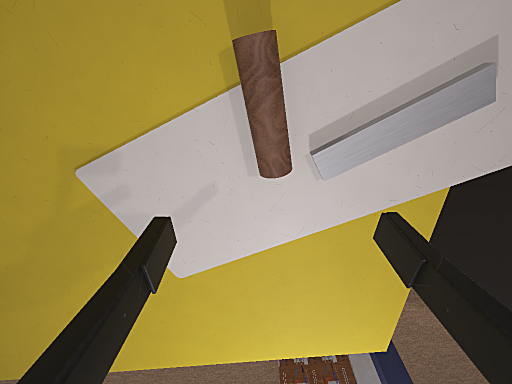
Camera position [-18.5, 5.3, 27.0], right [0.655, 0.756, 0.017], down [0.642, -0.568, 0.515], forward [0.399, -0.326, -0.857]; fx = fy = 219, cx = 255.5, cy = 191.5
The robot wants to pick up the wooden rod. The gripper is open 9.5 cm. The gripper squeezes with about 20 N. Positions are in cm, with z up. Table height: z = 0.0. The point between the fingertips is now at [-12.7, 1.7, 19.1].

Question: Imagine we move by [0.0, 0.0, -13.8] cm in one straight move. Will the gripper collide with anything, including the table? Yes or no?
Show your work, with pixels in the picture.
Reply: Path of the gripper's tip: [275, 227] to [262, 138]
Height above the table: 19.1 cm to 5.3 cm
Nothing is in the way.
Answer: No

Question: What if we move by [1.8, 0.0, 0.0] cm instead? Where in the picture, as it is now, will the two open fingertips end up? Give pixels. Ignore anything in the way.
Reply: [203, 250] and [392, 246]

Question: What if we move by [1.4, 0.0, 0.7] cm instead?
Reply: [193, 256] and [397, 252]

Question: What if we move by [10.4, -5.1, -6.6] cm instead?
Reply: [246, 271] and [341, 269]
